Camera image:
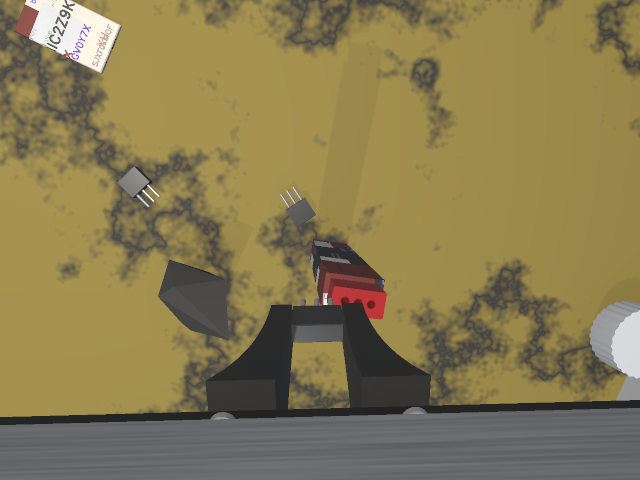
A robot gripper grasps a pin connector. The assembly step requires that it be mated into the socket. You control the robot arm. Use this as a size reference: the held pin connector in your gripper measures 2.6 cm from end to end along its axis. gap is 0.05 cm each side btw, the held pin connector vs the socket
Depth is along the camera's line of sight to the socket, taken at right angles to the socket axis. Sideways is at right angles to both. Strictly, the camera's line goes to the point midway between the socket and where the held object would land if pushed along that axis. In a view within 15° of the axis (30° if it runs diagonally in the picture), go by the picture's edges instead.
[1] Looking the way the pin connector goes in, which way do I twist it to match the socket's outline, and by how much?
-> Clockwise, 10°
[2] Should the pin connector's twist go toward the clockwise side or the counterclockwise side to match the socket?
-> clockwise
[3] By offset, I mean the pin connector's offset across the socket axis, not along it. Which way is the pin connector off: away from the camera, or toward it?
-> toward
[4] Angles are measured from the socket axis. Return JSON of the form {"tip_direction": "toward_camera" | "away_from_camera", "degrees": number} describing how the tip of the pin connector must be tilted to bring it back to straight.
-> {"tip_direction": "away_from_camera", "degrees": 7}
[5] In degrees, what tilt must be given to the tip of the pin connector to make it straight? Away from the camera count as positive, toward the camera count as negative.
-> +7°
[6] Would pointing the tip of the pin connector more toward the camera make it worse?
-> Yes
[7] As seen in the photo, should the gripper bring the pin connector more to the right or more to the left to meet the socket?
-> It should bring it more to the right.
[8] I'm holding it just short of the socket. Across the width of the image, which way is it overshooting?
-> To the left.
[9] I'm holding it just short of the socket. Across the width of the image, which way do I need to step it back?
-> To the right.
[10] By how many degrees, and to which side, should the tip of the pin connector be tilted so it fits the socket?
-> 5° to the left
